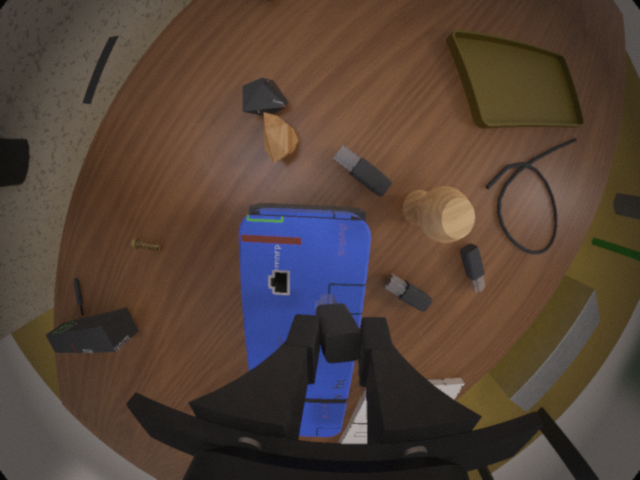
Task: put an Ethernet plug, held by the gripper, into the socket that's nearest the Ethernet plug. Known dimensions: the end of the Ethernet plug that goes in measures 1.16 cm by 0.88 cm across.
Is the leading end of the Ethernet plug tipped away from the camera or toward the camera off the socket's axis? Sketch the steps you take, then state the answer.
Leading end at (326, 304)
30 mm back along its center line: (337, 333)
If it were straight, that would be at (328, 337)
The difference has a component of 5.3 px toward the camera
At about 2.02 px/mm, that's 5.3 / 2.02 = 2.6 mm
Its tail end leans asin(2.6 / 30) = 5° that way, so its leading end points away from the camera
Answer: away

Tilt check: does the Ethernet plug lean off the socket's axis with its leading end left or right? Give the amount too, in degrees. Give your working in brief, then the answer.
Leading end at (326, 304)
30 mm back along its center line: (337, 333)
If it were straight, that would be at (328, 337)
The difference has a component of 8.4 px right
At about 2.45 px/mm, that's 8.4 / 2.45 = 3.4 mm
Its tail end leans asin(3.4 / 30) = 7° that way, so its leading end points left
Answer: left, 7°

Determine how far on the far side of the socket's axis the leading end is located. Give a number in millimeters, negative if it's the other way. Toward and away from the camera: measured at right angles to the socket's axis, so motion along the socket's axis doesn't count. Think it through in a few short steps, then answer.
Leading end at (326, 304), socket at (281, 282)
Gap along the axis ≈ 8.9 mm
Pushed straight in, it lands at (325, 296)
Its miss has a component of 7.4 px away from the camera
Scale that way ≈ 1.67 px/mm
Offset = 7.4 / 1.67 = 4.4 mm
Answer: +4.4

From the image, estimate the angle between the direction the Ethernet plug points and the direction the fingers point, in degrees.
15°

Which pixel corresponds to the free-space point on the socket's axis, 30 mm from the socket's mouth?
(271, 308)

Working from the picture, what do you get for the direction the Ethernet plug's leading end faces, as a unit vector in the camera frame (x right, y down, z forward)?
[-0.13, -0.14, 0.98]

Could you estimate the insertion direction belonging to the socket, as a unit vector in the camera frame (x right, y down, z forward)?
[0.00, -0.21, 0.98]

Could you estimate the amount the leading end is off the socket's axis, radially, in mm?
25.6 mm
